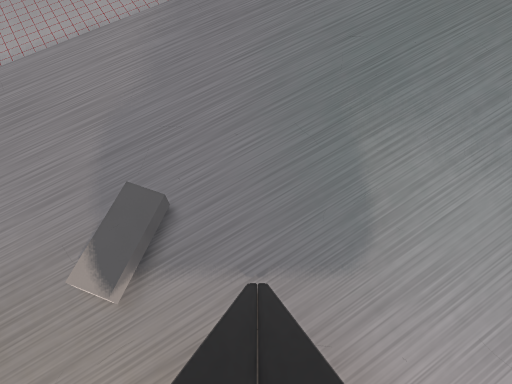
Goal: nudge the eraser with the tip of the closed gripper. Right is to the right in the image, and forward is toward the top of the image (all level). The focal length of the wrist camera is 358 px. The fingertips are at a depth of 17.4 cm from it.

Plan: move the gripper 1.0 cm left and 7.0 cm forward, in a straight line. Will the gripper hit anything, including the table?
No.

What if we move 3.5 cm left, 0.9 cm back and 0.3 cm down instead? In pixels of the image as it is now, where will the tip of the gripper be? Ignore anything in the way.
(185, 307)
